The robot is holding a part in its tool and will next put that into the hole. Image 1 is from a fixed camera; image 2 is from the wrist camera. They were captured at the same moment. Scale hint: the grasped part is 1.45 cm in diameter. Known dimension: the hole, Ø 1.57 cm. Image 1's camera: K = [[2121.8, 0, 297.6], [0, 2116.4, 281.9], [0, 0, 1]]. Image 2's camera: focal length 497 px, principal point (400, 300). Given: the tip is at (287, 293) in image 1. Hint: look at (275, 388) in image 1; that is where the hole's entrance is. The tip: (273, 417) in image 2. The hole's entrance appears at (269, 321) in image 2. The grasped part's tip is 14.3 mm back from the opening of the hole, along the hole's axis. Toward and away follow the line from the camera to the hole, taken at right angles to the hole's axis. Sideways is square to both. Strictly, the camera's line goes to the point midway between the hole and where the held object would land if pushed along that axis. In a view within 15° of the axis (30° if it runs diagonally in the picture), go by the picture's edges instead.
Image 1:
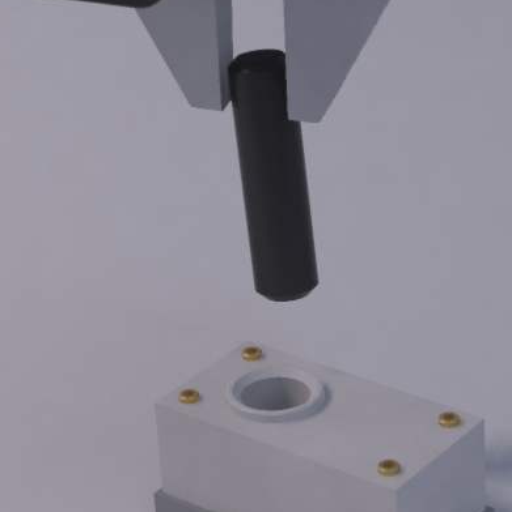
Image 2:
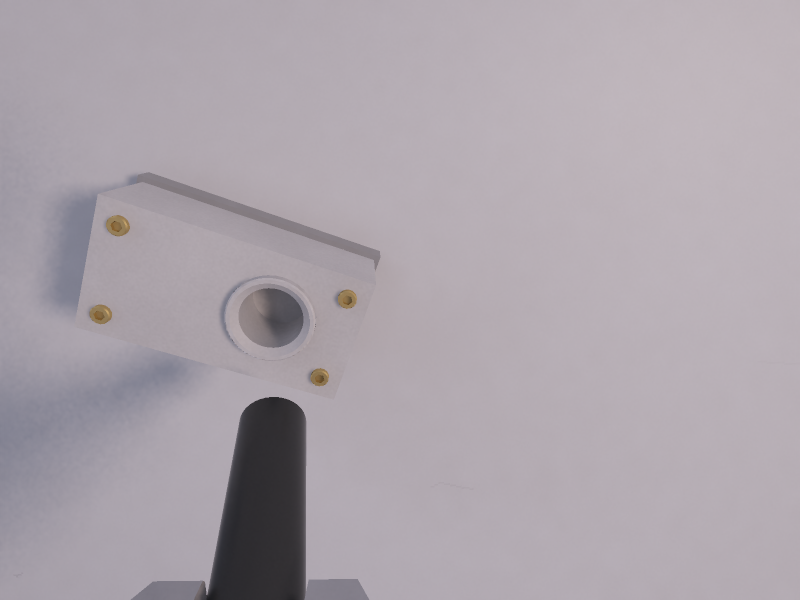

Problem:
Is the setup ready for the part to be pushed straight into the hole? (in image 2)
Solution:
No. Swing the part's back end 8° to the left and 4° toward the viewer, pivoting on its tip. Shift the part 8.5 mm to the left and 15.8 mm toward the viewer. Then slide it straight in.
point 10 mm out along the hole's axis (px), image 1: (272, 348)
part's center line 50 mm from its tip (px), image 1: (262, 78)
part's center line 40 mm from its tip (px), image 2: (258, 583)
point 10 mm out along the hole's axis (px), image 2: (262, 338)
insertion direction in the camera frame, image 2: [-0.07, -0.33, 0.94]
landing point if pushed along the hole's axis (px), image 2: (283, 386)
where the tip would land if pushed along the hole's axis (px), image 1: (290, 348)

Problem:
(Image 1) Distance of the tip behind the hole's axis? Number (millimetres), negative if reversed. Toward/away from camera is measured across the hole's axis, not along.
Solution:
17.4

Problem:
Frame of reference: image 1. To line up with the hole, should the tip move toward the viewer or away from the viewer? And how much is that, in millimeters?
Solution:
toward, 17.4 mm

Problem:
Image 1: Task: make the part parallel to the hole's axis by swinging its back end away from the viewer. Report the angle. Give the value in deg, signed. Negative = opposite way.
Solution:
-8

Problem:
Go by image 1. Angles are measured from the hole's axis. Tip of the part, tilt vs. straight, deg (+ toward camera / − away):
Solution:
8°
